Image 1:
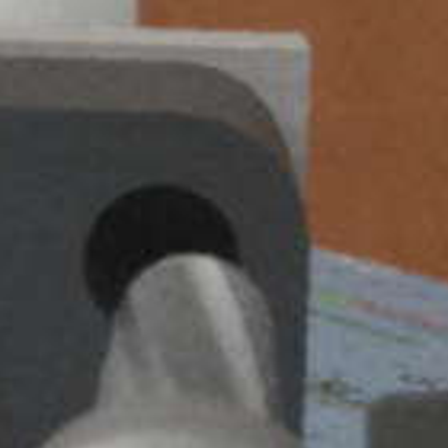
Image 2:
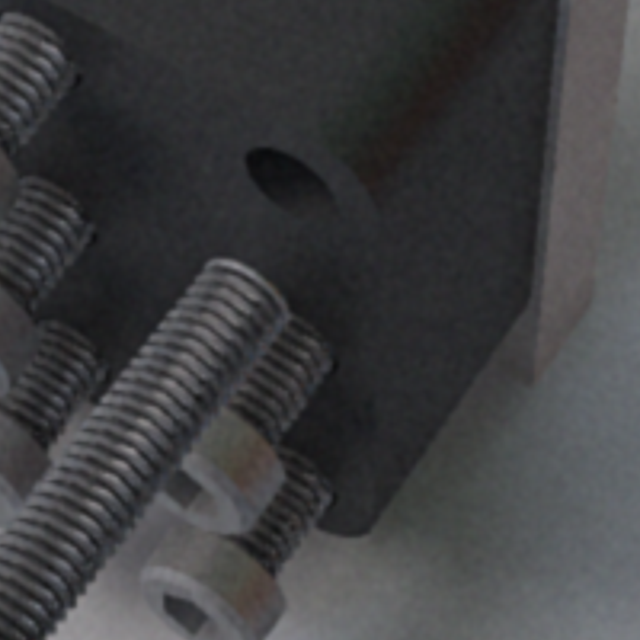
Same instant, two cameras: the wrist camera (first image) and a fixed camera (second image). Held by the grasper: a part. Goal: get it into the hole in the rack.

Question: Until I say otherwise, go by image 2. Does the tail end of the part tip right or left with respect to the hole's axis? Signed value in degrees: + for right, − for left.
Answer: -1
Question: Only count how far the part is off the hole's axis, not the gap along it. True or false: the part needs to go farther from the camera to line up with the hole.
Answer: False
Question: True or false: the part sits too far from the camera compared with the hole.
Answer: True
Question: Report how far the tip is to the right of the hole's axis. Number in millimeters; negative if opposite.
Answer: +3
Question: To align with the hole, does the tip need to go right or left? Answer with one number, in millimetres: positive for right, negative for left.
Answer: -3
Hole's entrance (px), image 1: (161, 262)
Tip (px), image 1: (193, 328)
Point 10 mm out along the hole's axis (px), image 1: (159, 287)
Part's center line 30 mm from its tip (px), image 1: (185, 435)
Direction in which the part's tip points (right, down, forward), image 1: [0.08, -0.10, 0.99]
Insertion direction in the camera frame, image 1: [0.06, -0.10, 0.99]
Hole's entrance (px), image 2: (291, 185)
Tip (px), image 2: (249, 291)
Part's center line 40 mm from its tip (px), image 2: (51, 550)
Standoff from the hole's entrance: 14 mm
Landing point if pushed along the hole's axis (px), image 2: (311, 206)
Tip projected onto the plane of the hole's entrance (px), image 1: (193, 291)
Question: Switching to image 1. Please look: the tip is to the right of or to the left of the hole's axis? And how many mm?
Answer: Right, 3 mm
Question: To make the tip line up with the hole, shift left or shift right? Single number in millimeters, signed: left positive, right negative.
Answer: +3
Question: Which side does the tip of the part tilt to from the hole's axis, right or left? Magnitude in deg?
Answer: Right, 1°
